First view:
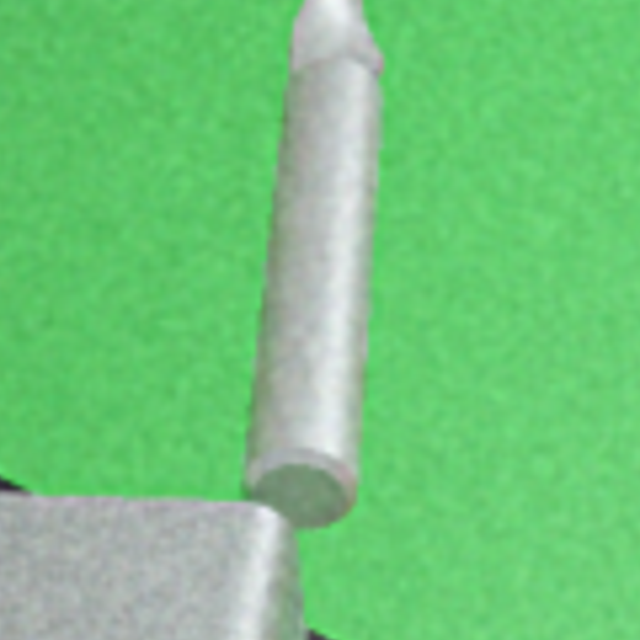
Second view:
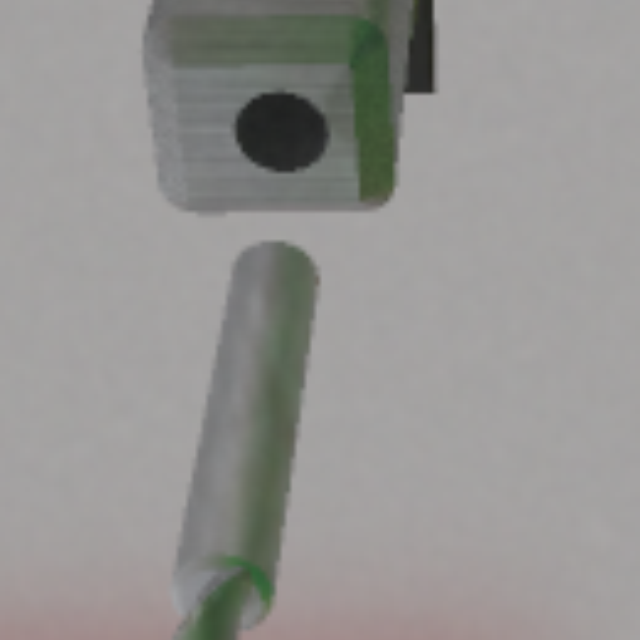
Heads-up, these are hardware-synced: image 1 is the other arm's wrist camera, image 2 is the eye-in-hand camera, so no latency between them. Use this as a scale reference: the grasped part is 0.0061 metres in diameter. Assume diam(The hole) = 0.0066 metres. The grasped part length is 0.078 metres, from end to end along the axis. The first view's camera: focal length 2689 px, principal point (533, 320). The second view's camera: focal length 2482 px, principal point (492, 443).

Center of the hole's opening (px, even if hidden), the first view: (143, 599)
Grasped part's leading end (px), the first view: (298, 497)
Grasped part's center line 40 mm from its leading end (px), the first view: (337, 47)
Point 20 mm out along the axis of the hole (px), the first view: (199, 333)
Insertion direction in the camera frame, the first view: [-0.05, 0.66, -0.75]
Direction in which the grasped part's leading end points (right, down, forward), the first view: [0.00, 0.66, -0.75]
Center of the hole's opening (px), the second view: (281, 132)
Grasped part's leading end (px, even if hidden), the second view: (276, 273)
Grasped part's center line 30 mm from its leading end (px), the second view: (230, 545)
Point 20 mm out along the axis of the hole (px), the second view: (253, 301)
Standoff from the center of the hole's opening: 0.0072 m
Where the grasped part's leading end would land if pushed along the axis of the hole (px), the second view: (285, 214)
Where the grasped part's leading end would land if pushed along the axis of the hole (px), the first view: (282, 600)

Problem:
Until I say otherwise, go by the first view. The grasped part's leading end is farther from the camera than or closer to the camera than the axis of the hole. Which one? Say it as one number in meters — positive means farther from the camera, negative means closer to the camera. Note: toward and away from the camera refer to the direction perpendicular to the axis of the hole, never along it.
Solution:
-0.0016

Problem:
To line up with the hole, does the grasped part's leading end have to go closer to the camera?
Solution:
No

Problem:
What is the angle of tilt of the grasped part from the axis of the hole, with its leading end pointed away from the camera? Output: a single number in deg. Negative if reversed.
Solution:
-1

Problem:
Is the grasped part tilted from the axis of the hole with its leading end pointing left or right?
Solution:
Right

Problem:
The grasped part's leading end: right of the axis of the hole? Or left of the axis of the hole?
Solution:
Right

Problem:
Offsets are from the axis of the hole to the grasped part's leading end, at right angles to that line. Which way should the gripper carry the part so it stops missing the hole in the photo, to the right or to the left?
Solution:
It should carry it to the left.

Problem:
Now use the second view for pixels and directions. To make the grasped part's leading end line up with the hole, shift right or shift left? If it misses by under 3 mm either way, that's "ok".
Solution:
ok

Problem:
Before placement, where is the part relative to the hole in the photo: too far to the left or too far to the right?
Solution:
It's too far to the right.
